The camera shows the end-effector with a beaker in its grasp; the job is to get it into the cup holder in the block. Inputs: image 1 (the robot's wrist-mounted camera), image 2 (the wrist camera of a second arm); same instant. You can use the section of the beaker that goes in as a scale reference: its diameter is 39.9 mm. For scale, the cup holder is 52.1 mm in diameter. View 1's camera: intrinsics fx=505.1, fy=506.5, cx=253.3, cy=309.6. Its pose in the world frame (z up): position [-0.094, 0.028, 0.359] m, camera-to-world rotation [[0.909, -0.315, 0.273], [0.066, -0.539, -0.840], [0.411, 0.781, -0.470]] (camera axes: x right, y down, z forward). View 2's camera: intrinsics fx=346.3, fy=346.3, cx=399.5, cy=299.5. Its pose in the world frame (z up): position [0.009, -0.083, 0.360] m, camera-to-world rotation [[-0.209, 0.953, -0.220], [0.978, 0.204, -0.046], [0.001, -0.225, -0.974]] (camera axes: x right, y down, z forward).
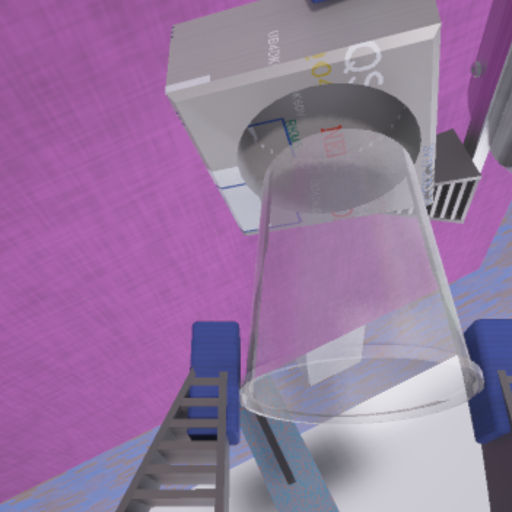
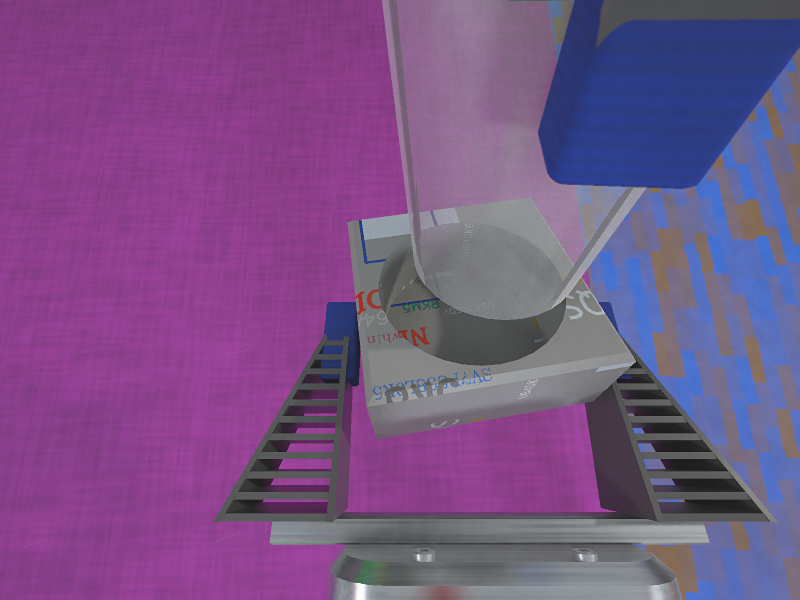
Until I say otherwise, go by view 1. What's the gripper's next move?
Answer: It's lined up and straight, so push it straight in.
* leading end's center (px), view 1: [336, 184]
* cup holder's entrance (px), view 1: [327, 158]
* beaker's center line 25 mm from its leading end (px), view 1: [344, 264]
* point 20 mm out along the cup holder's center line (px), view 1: [331, 215]
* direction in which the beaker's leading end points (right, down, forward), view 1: [0.00, -0.90, 0.43]
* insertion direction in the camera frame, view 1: [0.00, -0.90, 0.43]
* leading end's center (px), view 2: [492, 254]
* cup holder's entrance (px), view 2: [469, 282]
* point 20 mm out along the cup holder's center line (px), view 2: [480, 228]
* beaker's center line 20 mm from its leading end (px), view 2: [509, 185]
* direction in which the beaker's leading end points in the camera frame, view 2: [0.04, 0.61, 0.79]
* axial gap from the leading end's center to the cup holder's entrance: 13 mm
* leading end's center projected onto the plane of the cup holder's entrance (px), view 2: [484, 287]
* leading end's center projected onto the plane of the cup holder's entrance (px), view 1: [333, 148]
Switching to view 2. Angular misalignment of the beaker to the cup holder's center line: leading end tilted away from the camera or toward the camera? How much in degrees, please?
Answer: 0 deg
